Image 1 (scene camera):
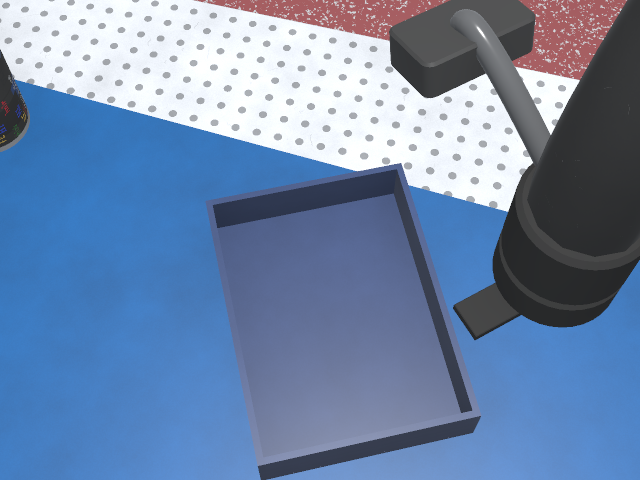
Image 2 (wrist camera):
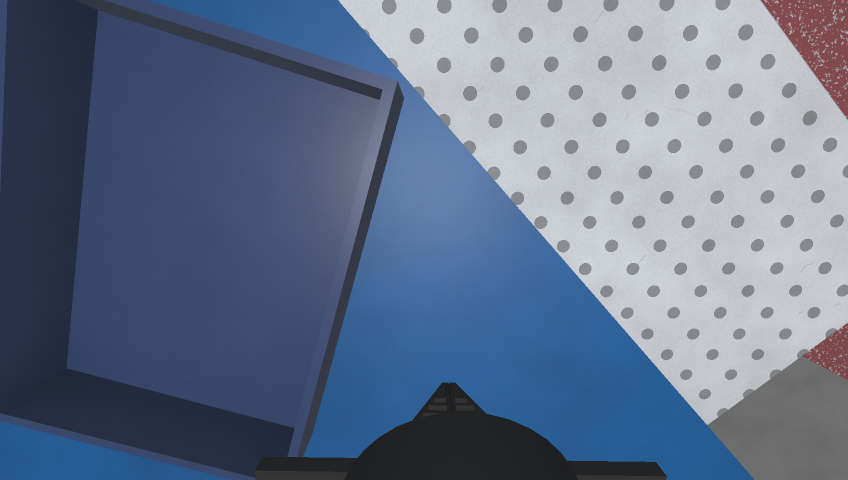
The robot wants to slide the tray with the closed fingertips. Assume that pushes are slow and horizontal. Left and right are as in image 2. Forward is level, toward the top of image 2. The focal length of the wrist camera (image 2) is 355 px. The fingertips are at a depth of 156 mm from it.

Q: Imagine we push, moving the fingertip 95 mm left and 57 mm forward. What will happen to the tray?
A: It slides along with almost no turn.

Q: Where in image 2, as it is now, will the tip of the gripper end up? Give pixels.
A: [217, 267]
